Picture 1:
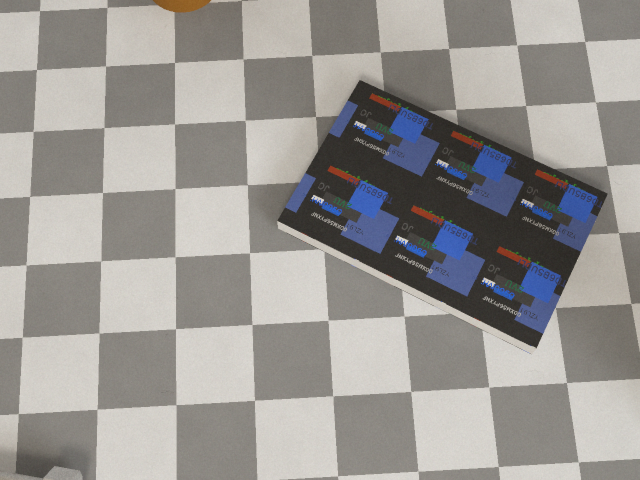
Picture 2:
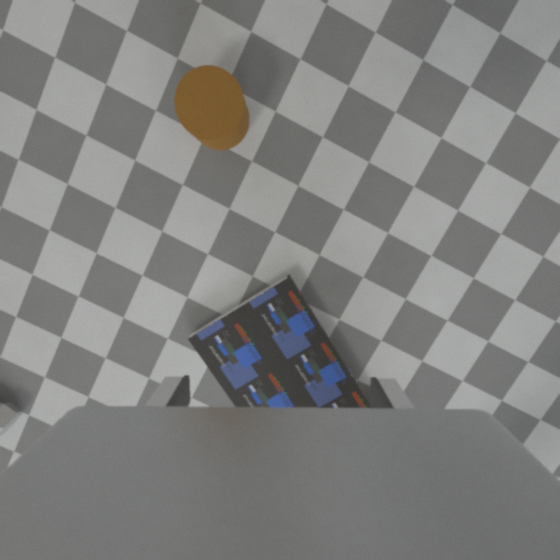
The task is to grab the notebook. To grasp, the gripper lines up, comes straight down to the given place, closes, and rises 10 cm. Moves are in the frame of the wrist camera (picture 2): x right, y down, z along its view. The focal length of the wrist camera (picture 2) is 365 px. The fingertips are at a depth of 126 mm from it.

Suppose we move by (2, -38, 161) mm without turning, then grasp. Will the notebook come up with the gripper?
No

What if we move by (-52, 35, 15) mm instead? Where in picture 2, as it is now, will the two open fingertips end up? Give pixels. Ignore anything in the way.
(66, 466) and (225, 467)

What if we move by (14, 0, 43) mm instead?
(242, 360) and (376, 362)

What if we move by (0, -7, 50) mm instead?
(215, 343) and (344, 344)

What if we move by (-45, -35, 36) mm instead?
(109, 285) and (248, 286)
